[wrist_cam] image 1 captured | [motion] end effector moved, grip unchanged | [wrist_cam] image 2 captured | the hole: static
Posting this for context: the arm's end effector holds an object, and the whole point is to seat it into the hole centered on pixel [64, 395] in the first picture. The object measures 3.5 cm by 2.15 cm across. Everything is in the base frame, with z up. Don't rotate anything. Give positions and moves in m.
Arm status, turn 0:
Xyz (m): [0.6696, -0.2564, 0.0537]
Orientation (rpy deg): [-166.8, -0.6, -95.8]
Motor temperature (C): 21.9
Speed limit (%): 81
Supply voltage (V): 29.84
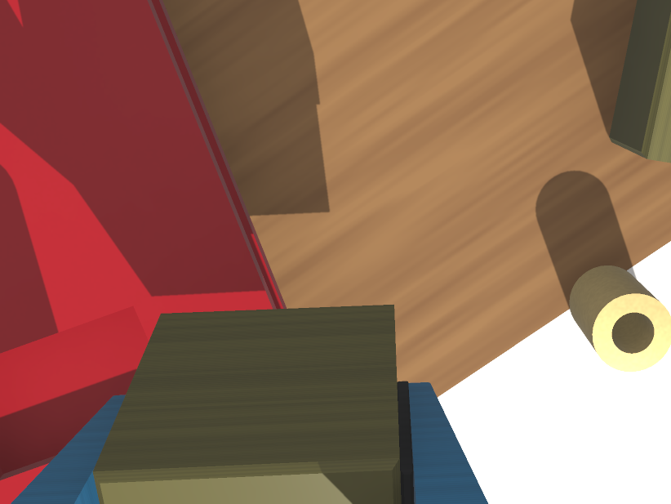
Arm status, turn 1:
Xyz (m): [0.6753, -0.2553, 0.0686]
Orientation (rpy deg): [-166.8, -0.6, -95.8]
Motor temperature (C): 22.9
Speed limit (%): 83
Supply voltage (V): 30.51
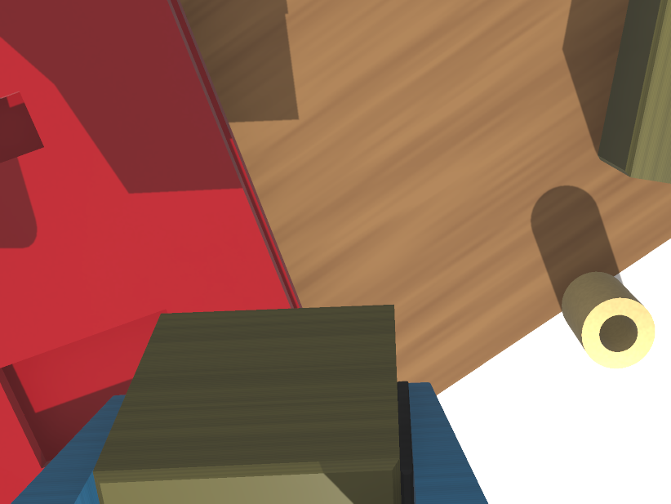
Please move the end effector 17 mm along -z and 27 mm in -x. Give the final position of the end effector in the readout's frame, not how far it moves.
[0.6483, -0.2553, 0.0516]
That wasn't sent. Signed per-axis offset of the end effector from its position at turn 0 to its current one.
[0.0057, 0.0011, 0.0149]
